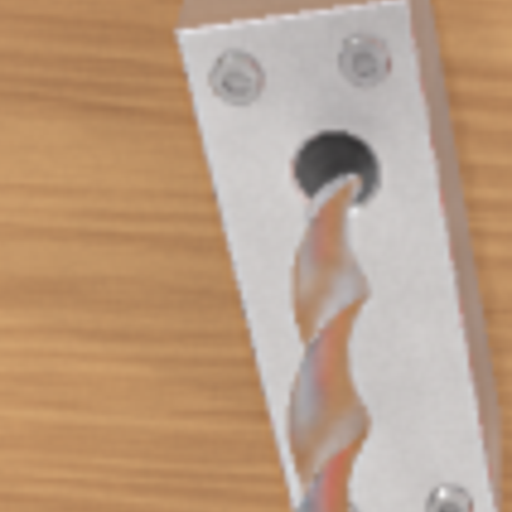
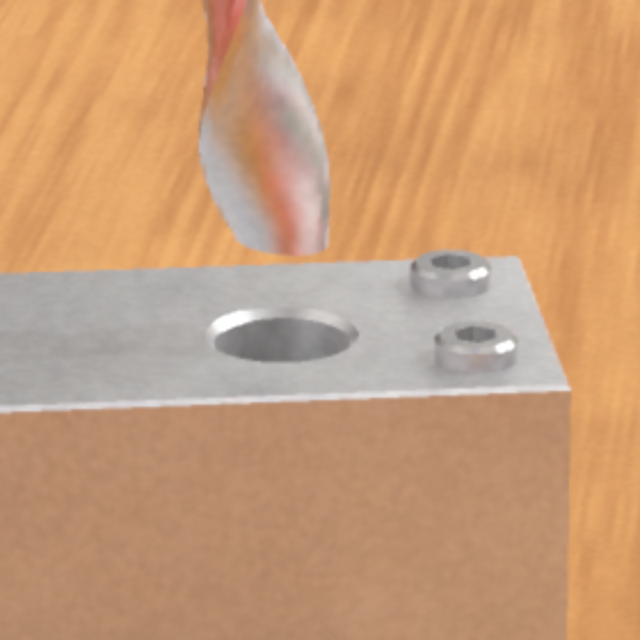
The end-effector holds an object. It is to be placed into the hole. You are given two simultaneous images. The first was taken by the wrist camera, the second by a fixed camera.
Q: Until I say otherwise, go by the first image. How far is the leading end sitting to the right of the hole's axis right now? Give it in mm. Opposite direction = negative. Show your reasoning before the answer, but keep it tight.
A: Leading end at [332, 200], hole at [335, 173]
Gap along the axis ≈ 6.6 mm
Pushed straight in, it lands at [335, 173]
Its miss has a component of 0.0 px to the left
Scale that way ≈ 9.24 px/mm
Offset = 0.0 / 9.24 = 0.0 mm
=> 0.0

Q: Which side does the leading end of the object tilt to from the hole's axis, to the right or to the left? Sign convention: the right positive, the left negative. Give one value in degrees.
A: -4

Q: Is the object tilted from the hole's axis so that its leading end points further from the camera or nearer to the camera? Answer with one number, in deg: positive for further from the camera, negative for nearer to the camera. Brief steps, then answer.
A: Leading end at [332, 200]
30 mm back along its center line: [330, 383]
If it were straight, that would be at [315, 338]
The difference has a component of 45.2 px further from the camera
At about 9.09 px/mm, that's 45.2 / 9.09 = 5.0 mm
Its back end leans asin(5.0 / 30) = 10° that way, so its leading end points nearer to the camera
=> -10
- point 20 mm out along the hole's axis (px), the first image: [325, 258]
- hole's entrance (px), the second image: [282, 334]
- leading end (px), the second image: [280, 240]
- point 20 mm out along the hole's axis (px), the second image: [278, 44]
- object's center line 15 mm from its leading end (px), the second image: [236, 26]
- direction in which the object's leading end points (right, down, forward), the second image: [0.15, 0.87, 0.47]
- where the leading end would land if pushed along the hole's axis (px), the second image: [282, 334]

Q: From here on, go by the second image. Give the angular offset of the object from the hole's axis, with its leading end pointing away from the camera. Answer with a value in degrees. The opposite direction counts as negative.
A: 2
